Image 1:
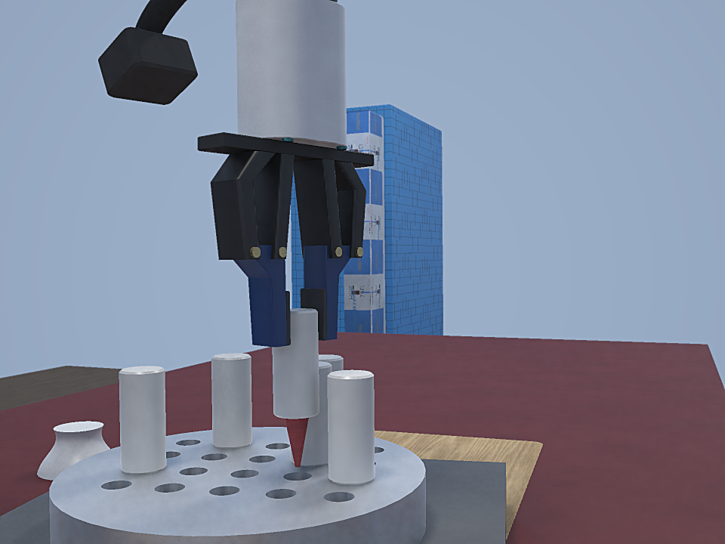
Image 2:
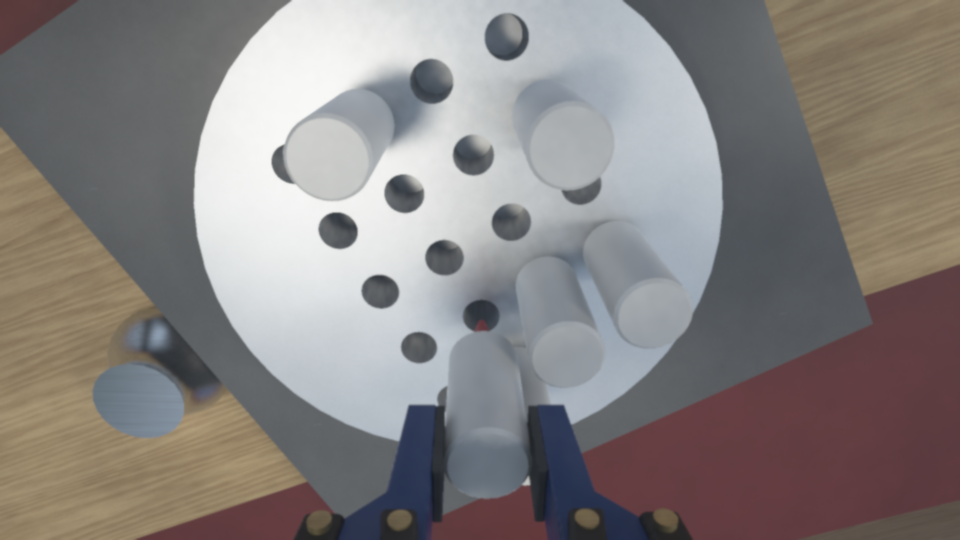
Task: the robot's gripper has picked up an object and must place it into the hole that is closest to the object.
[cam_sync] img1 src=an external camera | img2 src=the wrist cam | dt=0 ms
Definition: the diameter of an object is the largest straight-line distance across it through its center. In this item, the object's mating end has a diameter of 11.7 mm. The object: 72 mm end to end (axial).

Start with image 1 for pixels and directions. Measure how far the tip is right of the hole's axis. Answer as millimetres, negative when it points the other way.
0.1
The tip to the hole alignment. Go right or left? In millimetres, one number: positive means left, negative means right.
0.1
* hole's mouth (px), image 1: (297,476)
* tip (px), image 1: (297,466)
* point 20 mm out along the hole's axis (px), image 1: (296,433)
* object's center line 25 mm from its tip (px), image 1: (296,412)
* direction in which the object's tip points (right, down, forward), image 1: [0.02, 1.00, 0.02]
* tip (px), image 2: (481,322)
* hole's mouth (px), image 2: (481,316)
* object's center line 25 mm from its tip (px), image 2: (483,361)
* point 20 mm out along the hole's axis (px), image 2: (482,345)
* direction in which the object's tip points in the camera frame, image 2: [-0.02, -0.39, 0.92]
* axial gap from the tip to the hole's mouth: 4.5 mm
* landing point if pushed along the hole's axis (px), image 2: (481,316)
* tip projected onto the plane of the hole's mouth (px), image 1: (297,476)
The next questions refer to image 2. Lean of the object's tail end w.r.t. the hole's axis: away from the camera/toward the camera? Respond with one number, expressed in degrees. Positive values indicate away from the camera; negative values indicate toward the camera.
0
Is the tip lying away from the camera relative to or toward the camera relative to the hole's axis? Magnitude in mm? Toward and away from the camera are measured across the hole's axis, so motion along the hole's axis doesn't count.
0.2 mm away
